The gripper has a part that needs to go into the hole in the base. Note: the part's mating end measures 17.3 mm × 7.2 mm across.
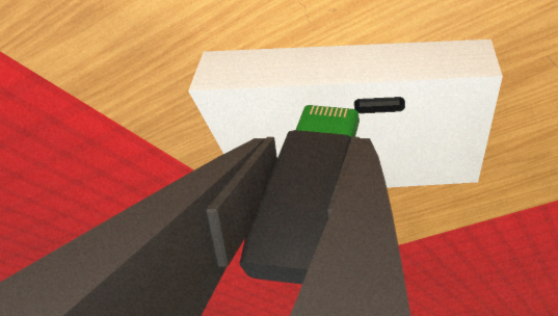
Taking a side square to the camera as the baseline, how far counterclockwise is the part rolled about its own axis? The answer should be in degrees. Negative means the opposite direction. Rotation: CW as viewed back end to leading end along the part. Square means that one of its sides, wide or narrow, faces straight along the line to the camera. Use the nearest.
20

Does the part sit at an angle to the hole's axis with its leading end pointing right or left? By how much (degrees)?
Right, 11°

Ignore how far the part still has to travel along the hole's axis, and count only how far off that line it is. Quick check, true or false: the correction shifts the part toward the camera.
False

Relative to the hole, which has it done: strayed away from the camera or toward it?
toward
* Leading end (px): (332, 114)
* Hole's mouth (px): (379, 105)
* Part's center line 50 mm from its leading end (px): (282, 267)
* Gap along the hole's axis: 9.9 mm
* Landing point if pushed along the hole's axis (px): (333, 92)
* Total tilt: 11°
